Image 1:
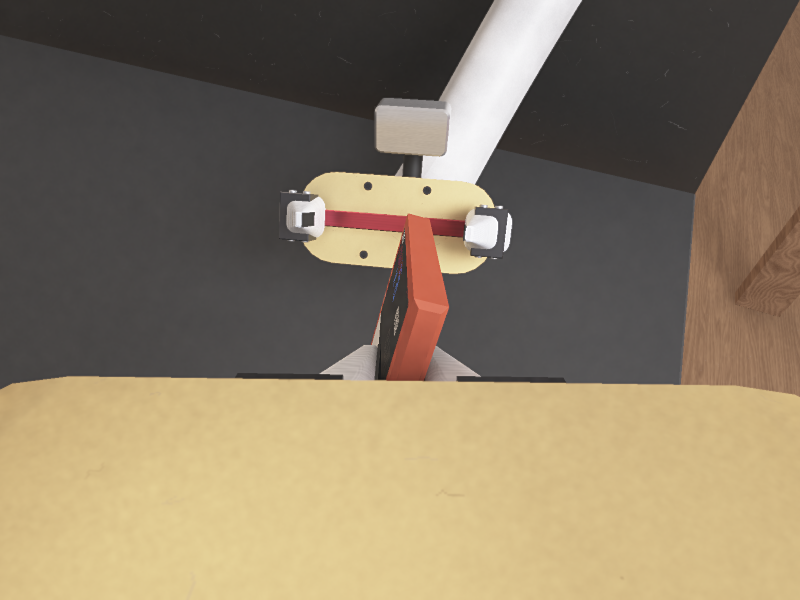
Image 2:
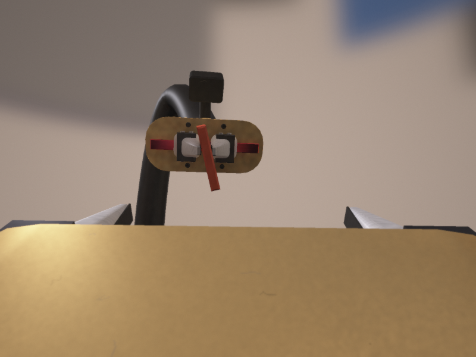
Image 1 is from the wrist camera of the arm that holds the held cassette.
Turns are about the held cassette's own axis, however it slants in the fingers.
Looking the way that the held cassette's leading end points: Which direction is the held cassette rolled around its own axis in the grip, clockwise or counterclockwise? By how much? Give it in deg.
clockwise, 15 deg
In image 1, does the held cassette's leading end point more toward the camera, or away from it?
away
